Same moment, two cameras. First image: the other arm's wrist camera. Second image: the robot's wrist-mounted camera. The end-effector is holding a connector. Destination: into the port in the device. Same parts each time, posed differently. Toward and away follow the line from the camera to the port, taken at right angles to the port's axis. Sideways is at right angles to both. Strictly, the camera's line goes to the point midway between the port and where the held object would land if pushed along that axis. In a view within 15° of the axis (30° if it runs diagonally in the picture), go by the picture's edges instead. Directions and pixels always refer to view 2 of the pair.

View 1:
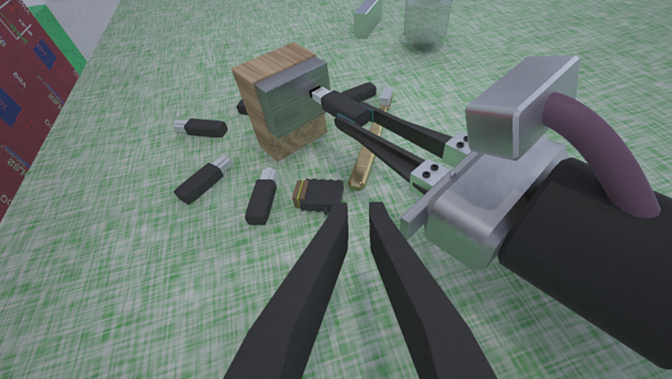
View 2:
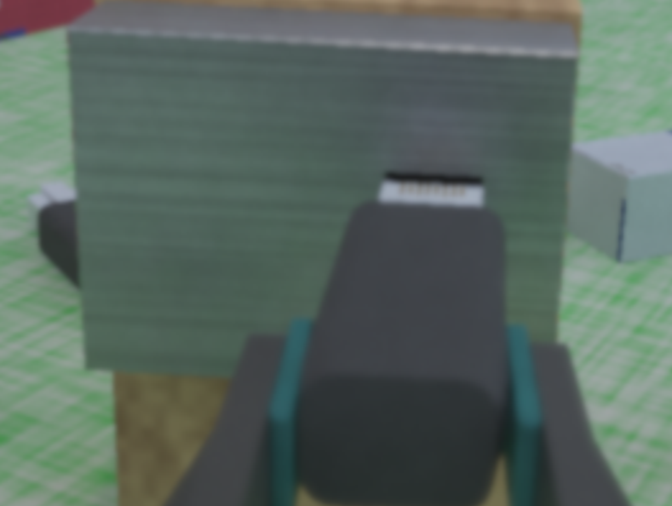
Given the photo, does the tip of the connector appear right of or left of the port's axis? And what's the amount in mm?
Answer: 0.1 mm right
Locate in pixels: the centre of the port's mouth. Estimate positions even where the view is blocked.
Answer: (432, 200)
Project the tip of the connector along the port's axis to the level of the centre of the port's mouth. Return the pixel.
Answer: (433, 201)

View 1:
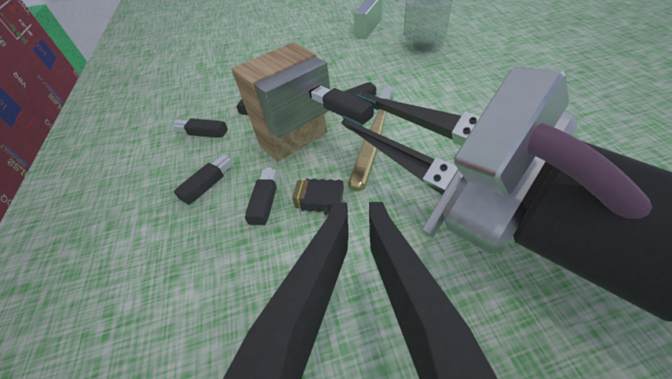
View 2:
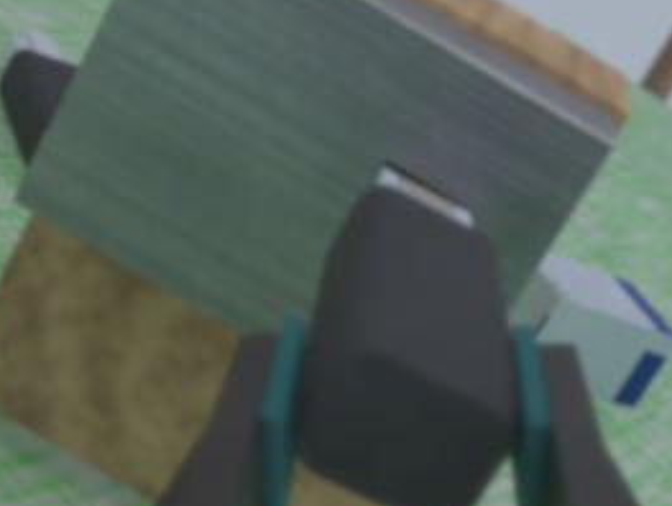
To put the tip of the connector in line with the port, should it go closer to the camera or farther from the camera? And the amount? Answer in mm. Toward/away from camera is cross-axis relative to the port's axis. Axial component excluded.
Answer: 0.0 mm
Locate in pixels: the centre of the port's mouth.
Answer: (415, 209)
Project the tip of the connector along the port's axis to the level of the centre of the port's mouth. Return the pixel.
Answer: (415, 209)

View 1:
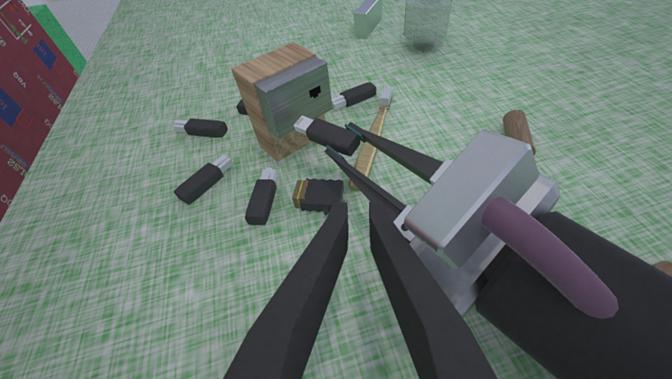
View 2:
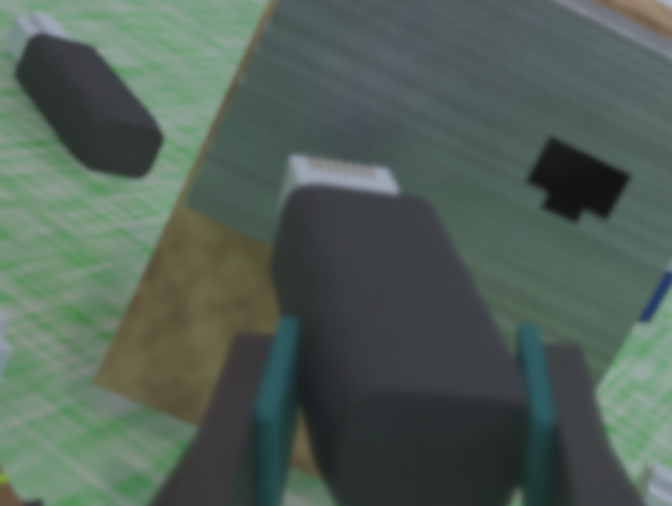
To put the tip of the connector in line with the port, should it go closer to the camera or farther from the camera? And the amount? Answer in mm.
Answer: 5.1 mm farther
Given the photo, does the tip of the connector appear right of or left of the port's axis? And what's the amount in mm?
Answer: 29.8 mm left
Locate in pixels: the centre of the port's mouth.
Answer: (578, 178)
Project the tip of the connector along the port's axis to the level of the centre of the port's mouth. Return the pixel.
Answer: (340, 158)

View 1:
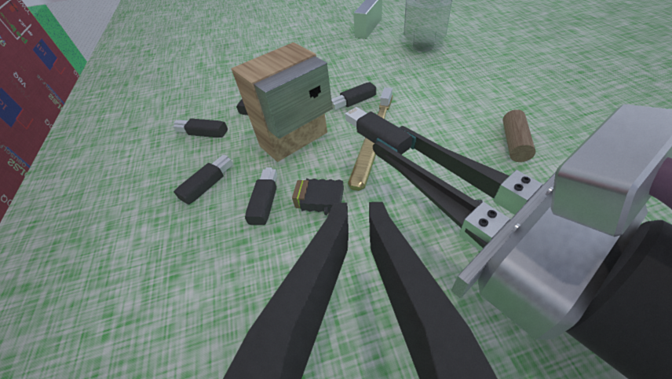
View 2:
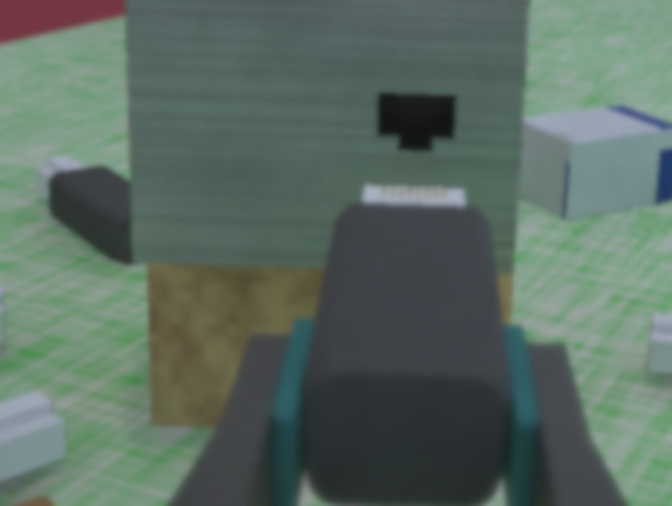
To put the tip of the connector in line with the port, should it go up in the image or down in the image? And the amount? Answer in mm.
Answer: 0.0 mm
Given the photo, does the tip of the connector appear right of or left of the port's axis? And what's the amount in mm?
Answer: 0.1 mm right
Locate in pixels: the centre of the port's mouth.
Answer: (416, 115)
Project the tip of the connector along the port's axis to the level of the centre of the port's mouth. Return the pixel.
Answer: (416, 115)
